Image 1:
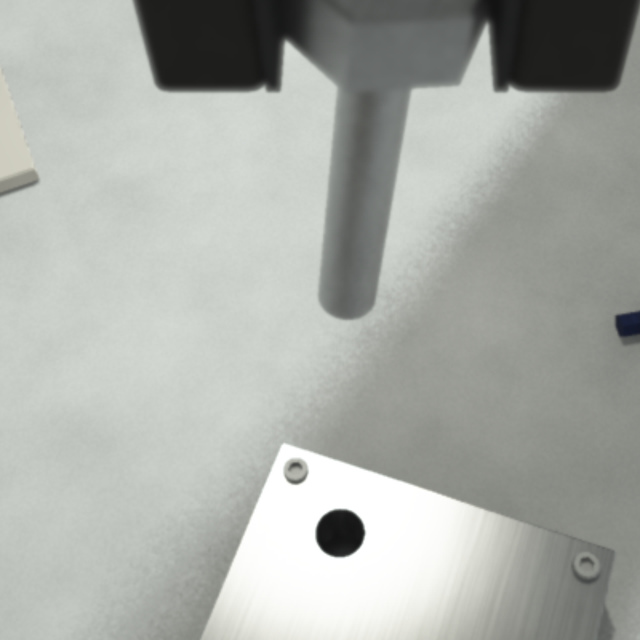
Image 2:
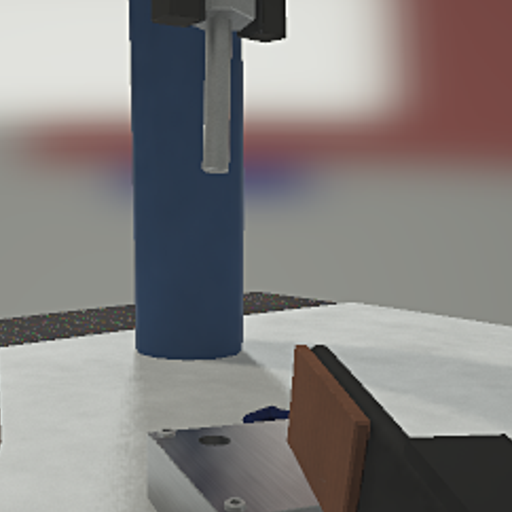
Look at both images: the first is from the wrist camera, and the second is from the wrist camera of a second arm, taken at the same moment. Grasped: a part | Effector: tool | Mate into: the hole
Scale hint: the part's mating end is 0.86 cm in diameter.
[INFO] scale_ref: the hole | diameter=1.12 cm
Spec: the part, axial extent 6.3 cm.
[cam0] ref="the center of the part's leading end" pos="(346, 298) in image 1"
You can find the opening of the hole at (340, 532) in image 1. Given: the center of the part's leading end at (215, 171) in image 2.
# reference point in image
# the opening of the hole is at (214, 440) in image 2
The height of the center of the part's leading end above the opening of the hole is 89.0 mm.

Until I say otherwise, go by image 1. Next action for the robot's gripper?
Tilt the part's rear end 6 degrees left and 3 degrees to the near side, pivoting on its tip. Move the part 4.5 mm left and 4.6 mm to the near side. Then slide it straight in.
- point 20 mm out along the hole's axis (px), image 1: (336, 498)
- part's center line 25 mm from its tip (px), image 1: (360, 189)
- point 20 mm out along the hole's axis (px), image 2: (215, 382)
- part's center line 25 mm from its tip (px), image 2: (217, 98)
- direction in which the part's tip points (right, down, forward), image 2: [-0.04, 0.99, 0.12]
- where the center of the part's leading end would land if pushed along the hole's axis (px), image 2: (214, 434)
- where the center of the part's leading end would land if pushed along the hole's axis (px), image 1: (359, 510)
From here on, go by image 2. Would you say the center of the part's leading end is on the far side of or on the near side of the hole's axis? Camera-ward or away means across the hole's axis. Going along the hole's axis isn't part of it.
far side
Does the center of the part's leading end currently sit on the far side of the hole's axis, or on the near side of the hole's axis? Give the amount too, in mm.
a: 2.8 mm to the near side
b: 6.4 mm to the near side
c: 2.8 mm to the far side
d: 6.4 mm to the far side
d
